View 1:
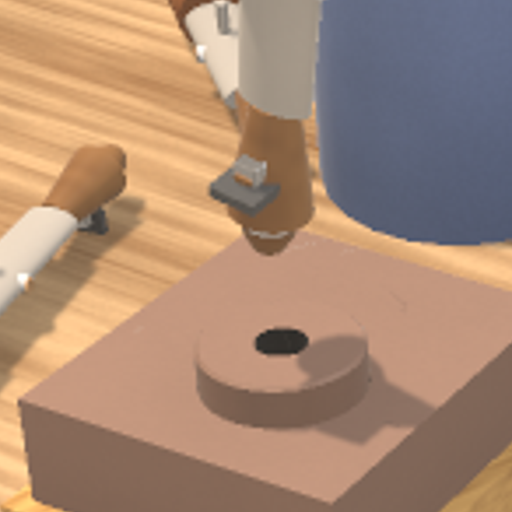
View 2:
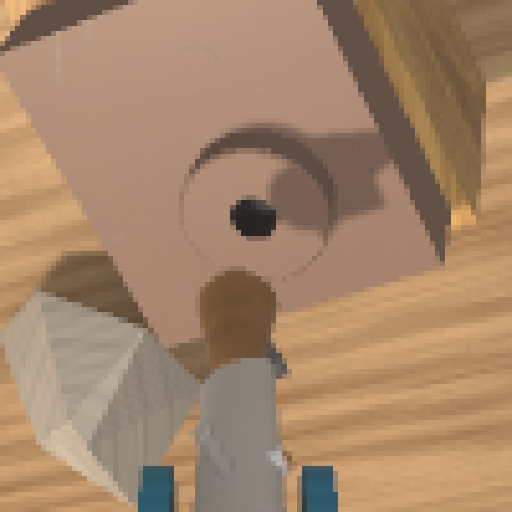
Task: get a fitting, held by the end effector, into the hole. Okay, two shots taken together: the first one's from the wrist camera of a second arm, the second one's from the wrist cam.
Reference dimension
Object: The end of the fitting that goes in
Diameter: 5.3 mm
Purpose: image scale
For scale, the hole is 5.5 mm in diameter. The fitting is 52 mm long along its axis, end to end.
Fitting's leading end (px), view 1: [268, 244]
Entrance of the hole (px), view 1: [281, 342]
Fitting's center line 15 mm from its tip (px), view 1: [274, 119]
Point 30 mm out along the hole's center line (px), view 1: [259, 69]
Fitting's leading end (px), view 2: [237, 280]
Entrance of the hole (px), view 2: [253, 218]
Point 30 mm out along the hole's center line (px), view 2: [196, 380]
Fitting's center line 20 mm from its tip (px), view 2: [237, 396]
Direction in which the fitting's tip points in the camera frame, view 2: [-0.02, -0.52, 0.85]
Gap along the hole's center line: 11.6 mm
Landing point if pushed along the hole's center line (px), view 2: [256, 224]
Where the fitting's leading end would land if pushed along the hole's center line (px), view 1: [276, 345]

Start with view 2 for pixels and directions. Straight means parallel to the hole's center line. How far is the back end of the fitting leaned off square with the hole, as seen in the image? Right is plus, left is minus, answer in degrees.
10.5°

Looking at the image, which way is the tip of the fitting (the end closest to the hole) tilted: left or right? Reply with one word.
left

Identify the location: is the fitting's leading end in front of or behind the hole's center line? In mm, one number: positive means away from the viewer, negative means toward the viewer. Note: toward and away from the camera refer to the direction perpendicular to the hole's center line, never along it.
0.6

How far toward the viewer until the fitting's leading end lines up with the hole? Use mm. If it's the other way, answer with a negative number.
0.6

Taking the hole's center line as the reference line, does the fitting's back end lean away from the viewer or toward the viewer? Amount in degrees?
3.8° toward

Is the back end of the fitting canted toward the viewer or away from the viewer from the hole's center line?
Toward

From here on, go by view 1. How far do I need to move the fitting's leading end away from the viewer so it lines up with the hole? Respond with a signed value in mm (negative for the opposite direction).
0.6

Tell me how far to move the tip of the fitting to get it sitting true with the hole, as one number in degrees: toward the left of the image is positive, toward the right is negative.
-5.7°

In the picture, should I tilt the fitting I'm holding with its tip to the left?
No
